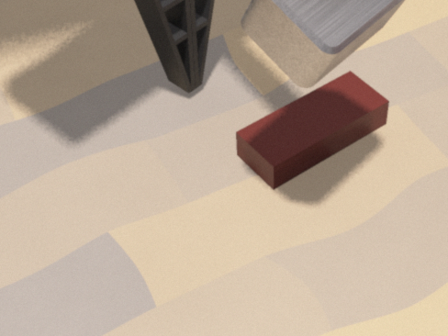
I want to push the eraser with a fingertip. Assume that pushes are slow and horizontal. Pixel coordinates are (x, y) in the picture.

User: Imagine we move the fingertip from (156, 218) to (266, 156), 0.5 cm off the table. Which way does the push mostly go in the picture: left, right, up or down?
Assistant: right

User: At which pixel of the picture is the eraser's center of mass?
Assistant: (313, 127)

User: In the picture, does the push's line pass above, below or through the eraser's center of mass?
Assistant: Through it

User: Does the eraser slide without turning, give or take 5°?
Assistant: Yes
